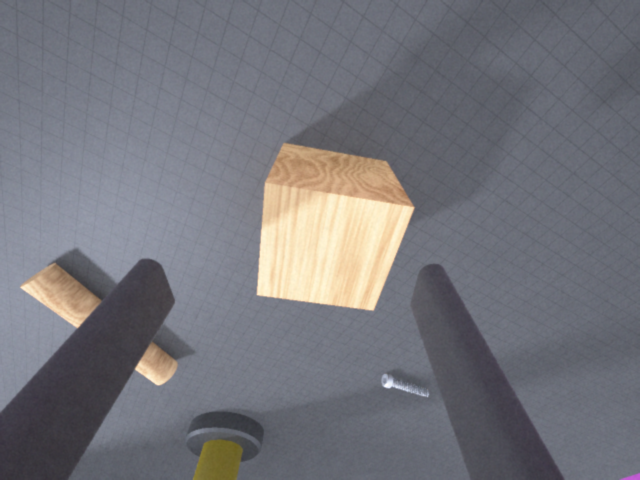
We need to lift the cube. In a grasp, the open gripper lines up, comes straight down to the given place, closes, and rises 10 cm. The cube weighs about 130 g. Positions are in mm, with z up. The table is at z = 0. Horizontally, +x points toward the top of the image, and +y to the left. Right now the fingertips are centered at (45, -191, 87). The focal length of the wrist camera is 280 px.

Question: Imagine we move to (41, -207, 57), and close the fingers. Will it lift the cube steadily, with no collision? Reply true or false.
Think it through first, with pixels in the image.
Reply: Open fingertips: (236, 247) and (429, 251)
Their height above the table: 57 mm
Way in: clear.
The fingers overlap it by 3 mm from their tips.
Width at the pads: 62 mm
Once gripped, the pads press on it about 10° from head-on.
Weight: about 130 g
Center of mass: (326, 223), 2 mm horizontally from the middle of where it's gripped
The pads can hold that.
Answer: true

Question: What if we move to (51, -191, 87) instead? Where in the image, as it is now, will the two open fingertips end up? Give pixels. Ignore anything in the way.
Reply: (164, 270) and (417, 275)

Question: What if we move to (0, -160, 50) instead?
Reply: (167, 300) and (325, 303)
